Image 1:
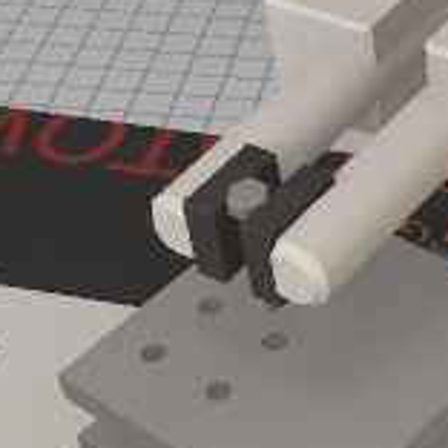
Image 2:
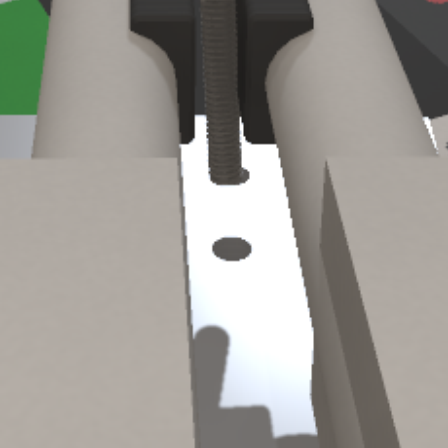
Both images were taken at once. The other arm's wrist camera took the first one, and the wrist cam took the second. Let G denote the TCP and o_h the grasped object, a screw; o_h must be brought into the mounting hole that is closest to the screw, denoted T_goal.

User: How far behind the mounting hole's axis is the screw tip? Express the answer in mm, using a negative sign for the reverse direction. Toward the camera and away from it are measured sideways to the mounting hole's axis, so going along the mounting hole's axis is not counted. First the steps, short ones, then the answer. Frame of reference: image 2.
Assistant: Image 2: tip at (225, 178), mounting hole at (231, 248)
Image 1: tip at (269, 306), mounting hole at (274, 341)
Let g be the gap along the axis, d the offset away from image 2's camera, and s the offset to the right in image 2
s ≈ -0.6 mm
In image 2 it looks 8.0 mm out along the axis: 0.79 g + 0.62 d = 8.0
In image 1 it looks 6.2 mm out along the axis: 0.72 g - 0.48 d + 0.51 s = 6.2
Solving: g = 9.5 mm, d = 0.8 mm
Answer: +0.8
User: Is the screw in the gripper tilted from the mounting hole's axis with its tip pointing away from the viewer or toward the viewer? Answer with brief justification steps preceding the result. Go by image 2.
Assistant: If it were straight, the screw would be seen about 55° from end-on
It's seen about 59° from end-on
Its rear end leans 59 - 55 = 4° away from the viewer, so its tip points toward the viewer
Answer: toward
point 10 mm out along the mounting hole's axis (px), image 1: (268, 300)
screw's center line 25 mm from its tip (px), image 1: (248, 199)
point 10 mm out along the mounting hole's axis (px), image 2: (231, 178)
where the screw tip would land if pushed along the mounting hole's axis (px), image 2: (226, 244)
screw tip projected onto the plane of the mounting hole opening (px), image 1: (274, 345)
